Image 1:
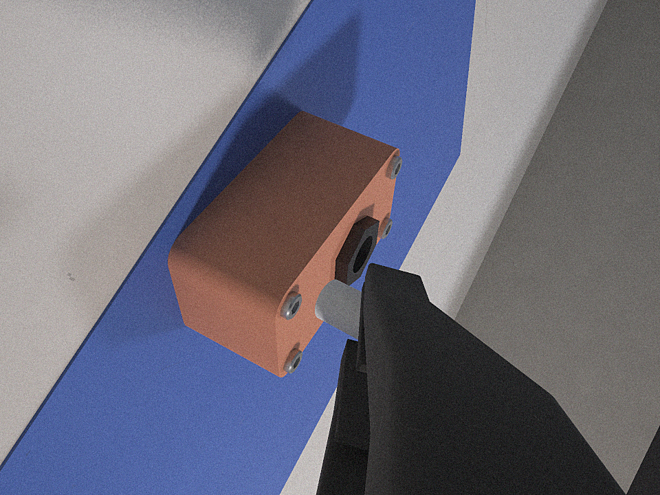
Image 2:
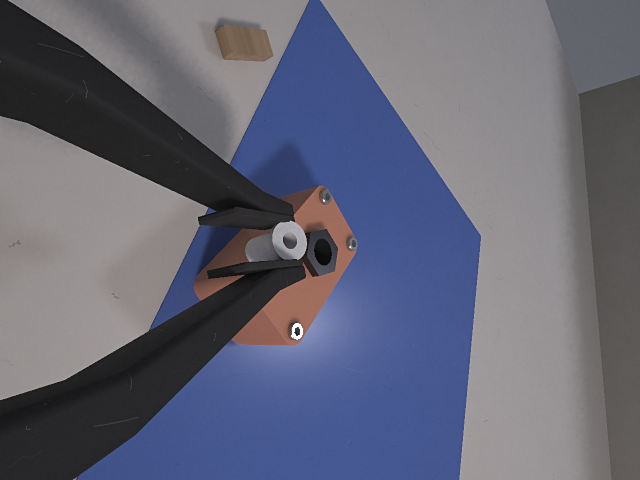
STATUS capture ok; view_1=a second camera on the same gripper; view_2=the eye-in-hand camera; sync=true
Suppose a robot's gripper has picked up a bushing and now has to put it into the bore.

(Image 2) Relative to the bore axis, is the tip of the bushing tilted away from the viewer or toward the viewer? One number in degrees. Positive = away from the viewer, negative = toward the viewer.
11

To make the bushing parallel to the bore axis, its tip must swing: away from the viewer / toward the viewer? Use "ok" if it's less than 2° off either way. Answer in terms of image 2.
Toward

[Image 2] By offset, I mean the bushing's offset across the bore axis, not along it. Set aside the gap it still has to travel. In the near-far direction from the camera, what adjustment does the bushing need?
Move it farther from the camera.

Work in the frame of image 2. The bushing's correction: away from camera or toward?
Away from the camera.

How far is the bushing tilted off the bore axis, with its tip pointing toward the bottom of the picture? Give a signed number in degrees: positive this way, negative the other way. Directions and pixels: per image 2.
4

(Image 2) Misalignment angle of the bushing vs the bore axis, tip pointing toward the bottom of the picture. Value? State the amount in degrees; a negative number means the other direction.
4

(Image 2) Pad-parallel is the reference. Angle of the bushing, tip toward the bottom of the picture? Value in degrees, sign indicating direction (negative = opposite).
0
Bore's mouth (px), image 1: [362, 254]
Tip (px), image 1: [328, 299]
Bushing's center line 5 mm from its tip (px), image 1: [347, 309]
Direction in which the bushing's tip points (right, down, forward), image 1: [-0.79, -0.37, 0.48]
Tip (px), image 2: [257, 251]
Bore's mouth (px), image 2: [323, 252]
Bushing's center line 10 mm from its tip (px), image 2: [274, 246]
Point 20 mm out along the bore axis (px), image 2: [363, 245]
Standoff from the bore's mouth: 7 mm
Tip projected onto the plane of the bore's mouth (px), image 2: [242, 254]
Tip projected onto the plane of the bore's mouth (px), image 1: [297, 284]
